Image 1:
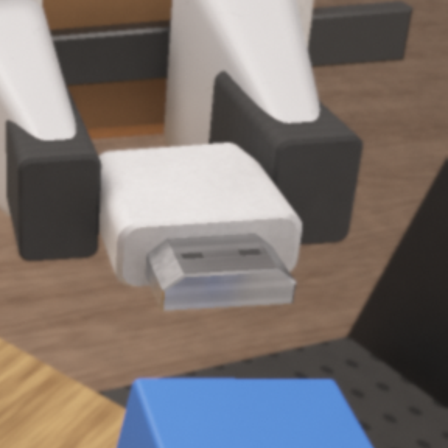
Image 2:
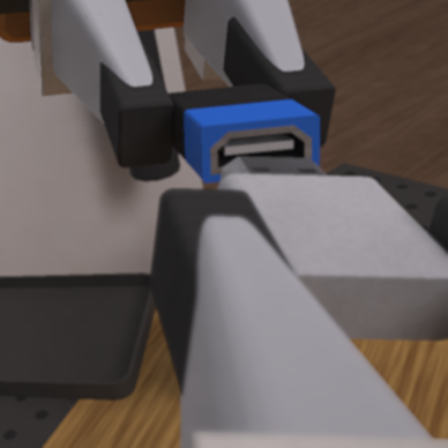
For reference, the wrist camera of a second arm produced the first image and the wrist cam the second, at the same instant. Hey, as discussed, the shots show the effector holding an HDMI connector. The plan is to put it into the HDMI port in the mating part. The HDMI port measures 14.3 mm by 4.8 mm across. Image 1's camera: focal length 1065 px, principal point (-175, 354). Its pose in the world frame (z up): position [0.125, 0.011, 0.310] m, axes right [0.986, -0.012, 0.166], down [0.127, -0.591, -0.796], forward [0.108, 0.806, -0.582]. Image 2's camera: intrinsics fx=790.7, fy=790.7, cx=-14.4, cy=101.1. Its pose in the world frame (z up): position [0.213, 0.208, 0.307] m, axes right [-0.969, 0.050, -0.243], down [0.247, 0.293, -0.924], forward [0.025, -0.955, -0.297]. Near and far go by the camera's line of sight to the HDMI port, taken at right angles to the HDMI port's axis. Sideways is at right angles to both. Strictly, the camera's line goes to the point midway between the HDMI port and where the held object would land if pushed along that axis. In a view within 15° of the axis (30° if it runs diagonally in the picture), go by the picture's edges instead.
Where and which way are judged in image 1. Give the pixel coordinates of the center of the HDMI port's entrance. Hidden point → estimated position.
(222, 417)

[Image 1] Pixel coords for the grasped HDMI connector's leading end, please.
(229, 290)

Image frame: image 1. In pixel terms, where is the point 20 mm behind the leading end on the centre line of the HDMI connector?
(186, 212)

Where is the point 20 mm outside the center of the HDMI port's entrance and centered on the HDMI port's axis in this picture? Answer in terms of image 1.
(170, 296)

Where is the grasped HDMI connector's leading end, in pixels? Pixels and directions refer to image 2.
(271, 171)

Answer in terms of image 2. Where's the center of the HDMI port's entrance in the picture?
(260, 149)

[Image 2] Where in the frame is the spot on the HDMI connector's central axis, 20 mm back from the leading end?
(327, 247)

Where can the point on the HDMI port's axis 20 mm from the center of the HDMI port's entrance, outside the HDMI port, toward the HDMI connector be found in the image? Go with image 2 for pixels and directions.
(315, 194)

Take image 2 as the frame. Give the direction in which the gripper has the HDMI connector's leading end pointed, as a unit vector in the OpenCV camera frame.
[0.01, -0.36, 0.93]

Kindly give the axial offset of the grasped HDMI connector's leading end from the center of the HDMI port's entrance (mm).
17.2

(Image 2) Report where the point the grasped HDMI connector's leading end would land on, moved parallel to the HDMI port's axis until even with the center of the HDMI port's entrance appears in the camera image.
(229, 135)

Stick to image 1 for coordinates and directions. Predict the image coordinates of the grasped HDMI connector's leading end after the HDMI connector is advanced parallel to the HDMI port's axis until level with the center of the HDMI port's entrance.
(282, 395)

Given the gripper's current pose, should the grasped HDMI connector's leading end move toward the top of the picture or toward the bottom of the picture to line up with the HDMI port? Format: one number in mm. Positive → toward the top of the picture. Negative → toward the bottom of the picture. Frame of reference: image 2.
-2.4

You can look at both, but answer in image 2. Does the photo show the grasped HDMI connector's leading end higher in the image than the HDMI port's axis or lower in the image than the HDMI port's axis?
higher

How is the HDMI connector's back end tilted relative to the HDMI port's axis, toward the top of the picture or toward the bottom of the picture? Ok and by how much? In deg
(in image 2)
7° down

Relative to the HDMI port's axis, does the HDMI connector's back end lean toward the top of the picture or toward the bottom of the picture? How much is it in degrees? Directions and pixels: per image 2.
7° down

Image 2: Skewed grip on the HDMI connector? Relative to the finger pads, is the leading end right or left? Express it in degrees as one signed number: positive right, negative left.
0

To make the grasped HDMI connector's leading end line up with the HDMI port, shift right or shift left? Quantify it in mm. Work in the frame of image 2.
5.3 mm right

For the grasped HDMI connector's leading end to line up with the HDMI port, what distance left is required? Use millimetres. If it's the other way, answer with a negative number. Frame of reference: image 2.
-5.3

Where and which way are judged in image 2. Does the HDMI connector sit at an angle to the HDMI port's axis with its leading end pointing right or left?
right

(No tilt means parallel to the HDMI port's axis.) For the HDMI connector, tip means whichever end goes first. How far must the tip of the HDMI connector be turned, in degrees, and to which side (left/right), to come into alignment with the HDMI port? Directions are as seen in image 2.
3 degrees, left

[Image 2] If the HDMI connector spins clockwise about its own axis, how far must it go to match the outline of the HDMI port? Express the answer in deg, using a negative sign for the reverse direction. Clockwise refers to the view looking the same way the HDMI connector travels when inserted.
-7

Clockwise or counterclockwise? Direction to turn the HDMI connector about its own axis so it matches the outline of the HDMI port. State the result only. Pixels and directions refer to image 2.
counterclockwise
